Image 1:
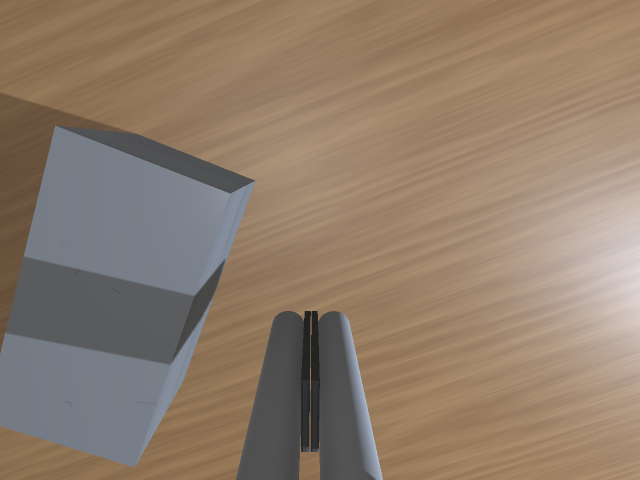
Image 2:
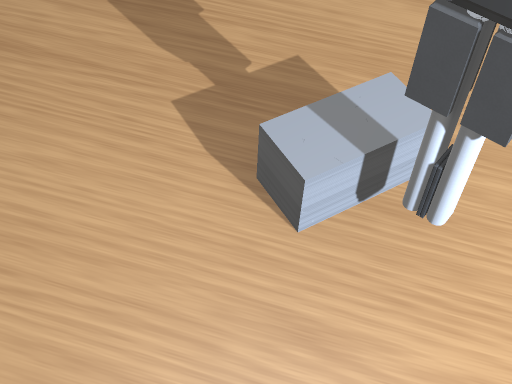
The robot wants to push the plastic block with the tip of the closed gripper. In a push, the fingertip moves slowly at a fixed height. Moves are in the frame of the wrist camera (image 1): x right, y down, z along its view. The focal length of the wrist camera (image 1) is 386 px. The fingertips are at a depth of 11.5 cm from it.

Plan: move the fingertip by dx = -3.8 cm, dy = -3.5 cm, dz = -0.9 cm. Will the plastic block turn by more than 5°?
Yes.
